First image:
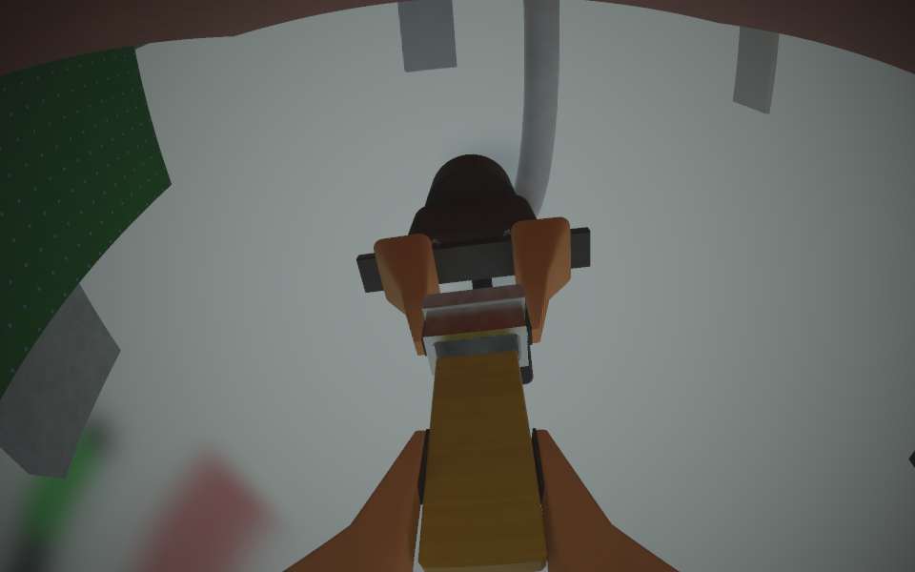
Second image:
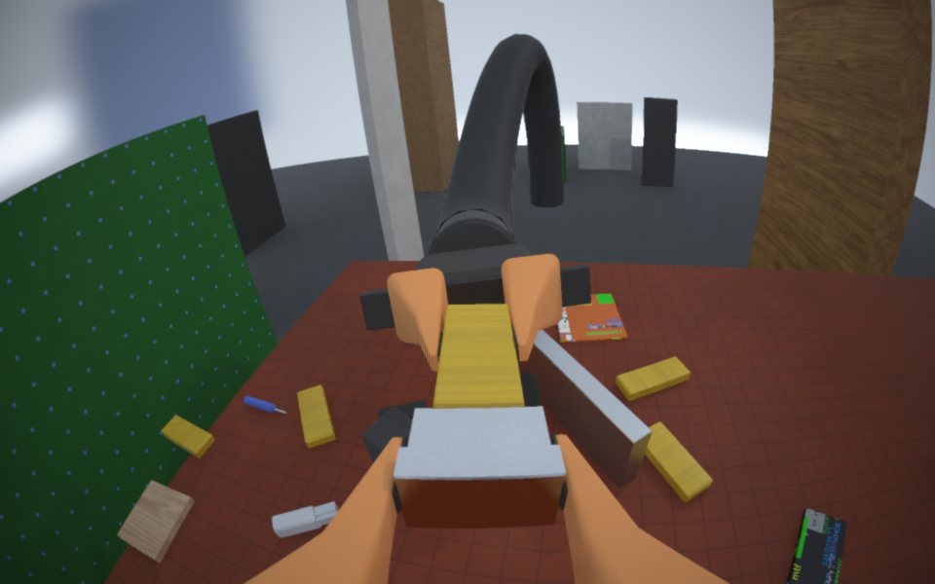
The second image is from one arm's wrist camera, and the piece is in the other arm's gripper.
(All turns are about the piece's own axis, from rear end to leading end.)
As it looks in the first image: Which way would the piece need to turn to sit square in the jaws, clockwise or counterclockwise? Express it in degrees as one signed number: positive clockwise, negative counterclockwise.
6
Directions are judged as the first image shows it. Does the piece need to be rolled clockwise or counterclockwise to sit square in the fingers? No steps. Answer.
clockwise
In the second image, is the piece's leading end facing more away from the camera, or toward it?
toward
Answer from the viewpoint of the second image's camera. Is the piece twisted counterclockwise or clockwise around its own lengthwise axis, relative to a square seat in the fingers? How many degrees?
clockwise, 6°
